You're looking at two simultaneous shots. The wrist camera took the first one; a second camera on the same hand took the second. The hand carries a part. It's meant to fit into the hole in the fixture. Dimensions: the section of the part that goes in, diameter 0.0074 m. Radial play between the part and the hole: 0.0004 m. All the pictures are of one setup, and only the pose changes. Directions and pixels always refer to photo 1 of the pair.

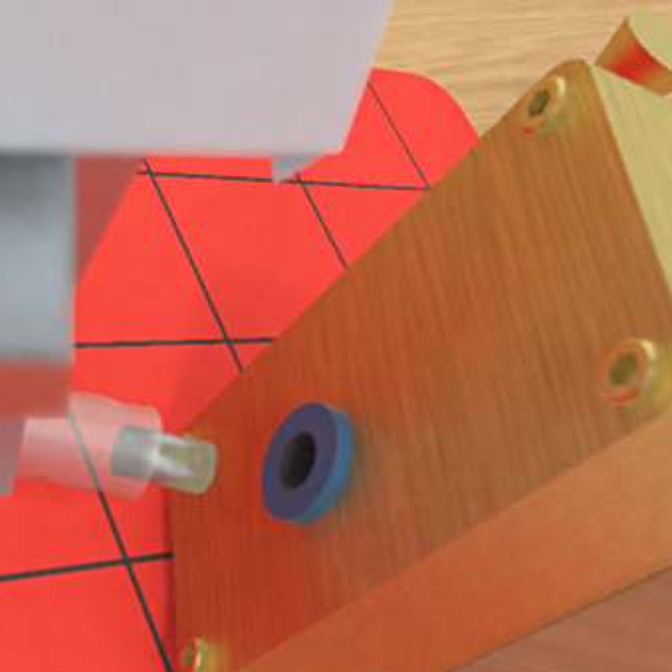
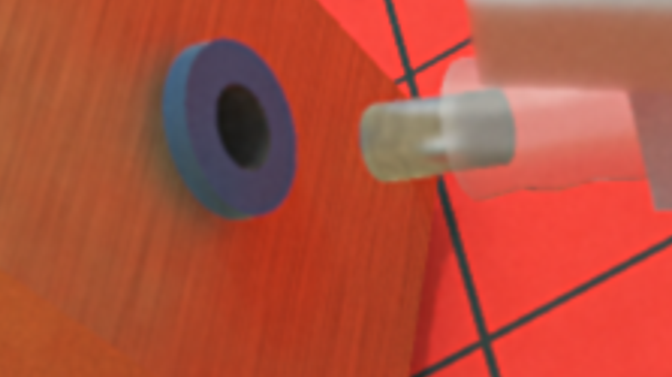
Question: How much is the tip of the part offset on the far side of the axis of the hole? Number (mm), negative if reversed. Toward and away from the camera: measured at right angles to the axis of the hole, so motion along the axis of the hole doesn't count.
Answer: 5.2
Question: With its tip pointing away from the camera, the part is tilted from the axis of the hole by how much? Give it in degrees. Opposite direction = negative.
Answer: -5
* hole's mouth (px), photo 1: [297, 461]
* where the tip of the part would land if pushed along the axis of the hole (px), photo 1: [267, 486]
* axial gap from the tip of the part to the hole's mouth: 10.5 mm

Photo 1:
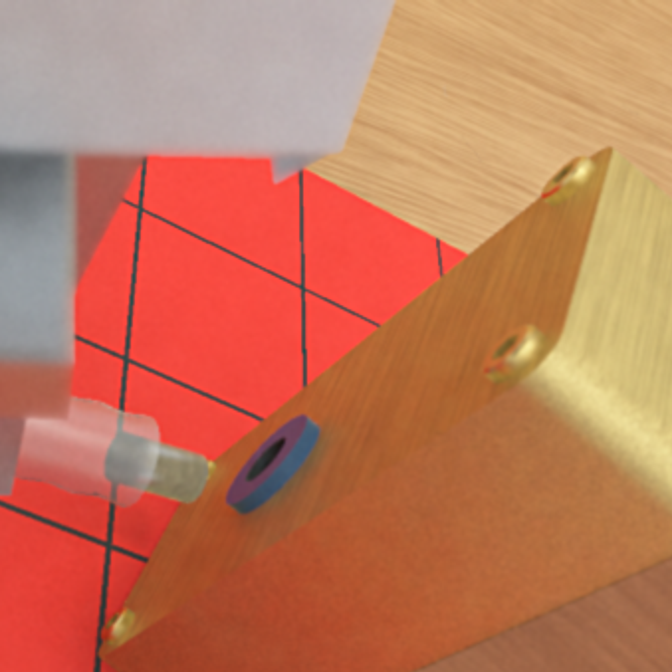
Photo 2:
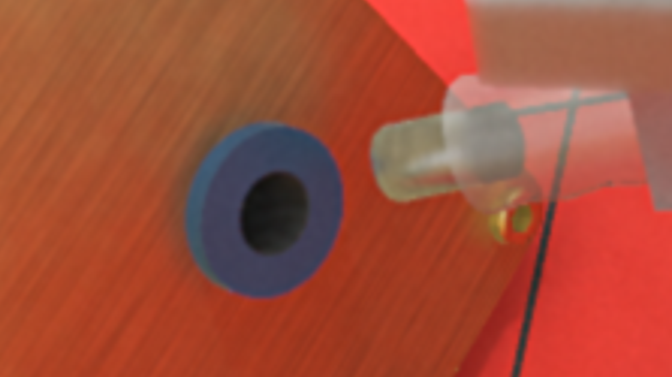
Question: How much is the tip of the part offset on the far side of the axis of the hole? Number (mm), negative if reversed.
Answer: -4.9
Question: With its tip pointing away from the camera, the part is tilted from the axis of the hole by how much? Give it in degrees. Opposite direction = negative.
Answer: 19
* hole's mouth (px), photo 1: [265, 459]
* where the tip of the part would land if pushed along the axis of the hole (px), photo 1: [232, 509]
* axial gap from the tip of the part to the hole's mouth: 7.1 mm

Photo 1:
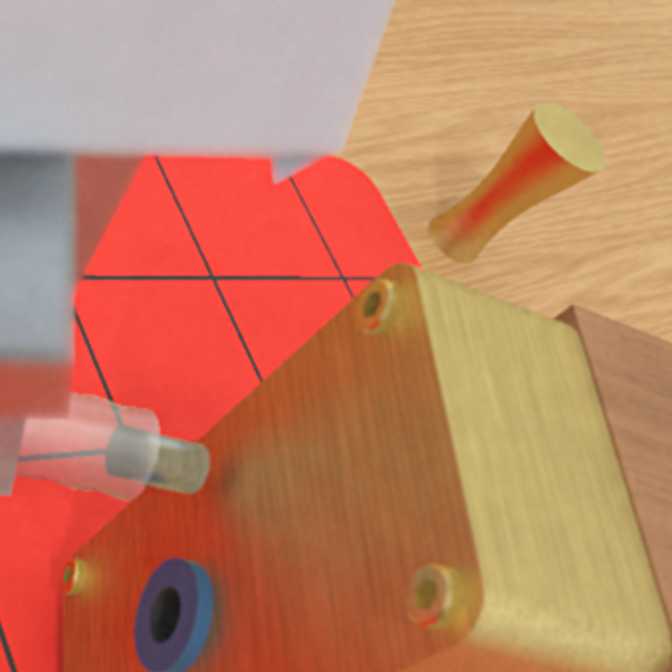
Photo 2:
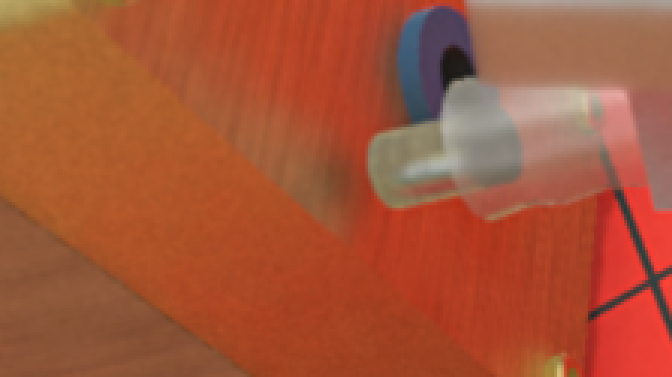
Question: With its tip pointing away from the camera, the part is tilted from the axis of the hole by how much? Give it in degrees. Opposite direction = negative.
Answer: -1
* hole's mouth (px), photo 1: [164, 614]
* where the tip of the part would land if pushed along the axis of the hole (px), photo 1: [199, 470]
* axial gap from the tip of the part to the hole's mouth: 0.5 mm
